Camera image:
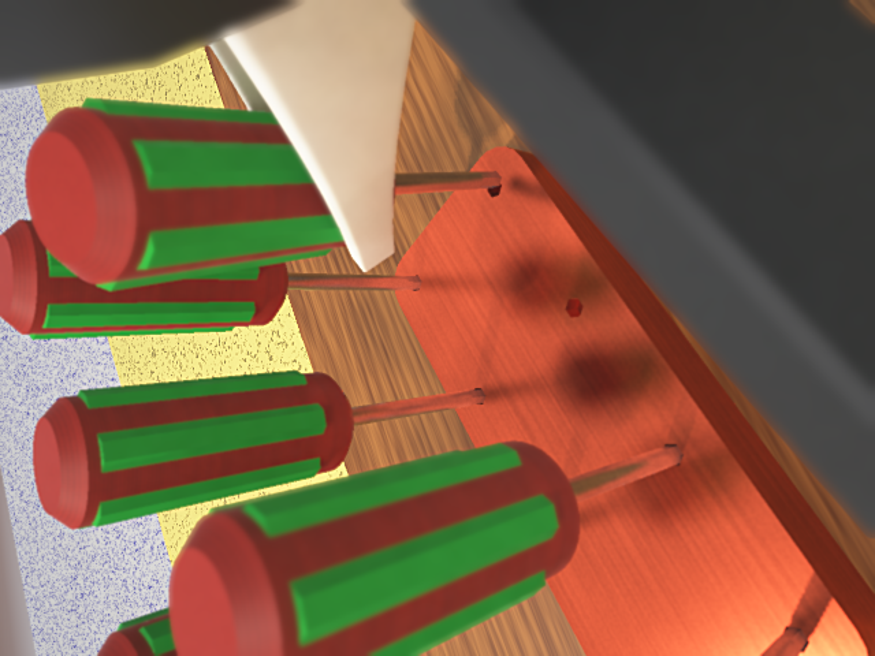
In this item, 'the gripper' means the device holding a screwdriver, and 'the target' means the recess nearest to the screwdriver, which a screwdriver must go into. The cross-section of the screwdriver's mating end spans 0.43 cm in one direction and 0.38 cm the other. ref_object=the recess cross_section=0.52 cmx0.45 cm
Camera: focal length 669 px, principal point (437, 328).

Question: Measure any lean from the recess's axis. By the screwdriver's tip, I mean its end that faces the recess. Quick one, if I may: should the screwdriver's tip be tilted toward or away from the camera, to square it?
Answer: Toward
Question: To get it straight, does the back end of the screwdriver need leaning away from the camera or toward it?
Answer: Away from the camera
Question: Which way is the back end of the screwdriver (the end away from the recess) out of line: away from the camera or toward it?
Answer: Toward it
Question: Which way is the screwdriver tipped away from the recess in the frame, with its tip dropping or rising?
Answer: rising
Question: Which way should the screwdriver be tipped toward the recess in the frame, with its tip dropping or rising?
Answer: dropping
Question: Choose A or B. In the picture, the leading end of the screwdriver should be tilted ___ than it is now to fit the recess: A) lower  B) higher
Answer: A
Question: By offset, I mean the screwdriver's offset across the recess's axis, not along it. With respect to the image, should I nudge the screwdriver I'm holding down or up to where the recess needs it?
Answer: down
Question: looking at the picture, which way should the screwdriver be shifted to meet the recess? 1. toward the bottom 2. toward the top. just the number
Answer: 1
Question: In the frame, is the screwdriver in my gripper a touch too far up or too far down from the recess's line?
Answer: up
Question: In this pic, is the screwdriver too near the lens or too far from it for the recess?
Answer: Too near
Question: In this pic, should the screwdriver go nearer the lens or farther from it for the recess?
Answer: Farther
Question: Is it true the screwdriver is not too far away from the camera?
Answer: Yes
